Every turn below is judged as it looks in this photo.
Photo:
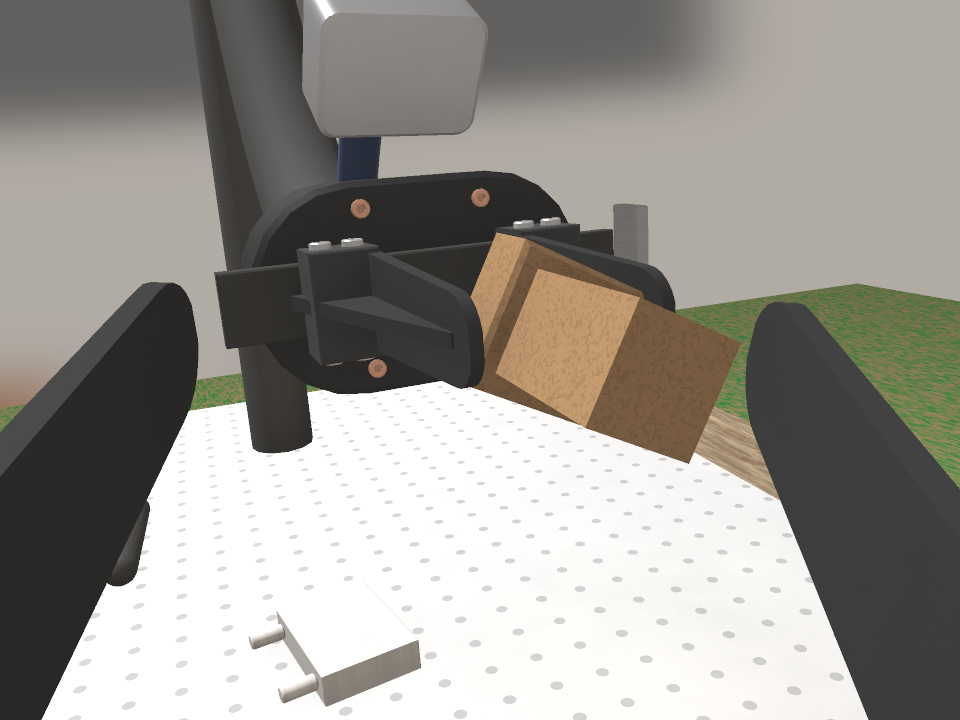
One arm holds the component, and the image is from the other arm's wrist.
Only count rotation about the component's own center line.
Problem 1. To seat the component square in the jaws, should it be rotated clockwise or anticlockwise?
Anticlockwise
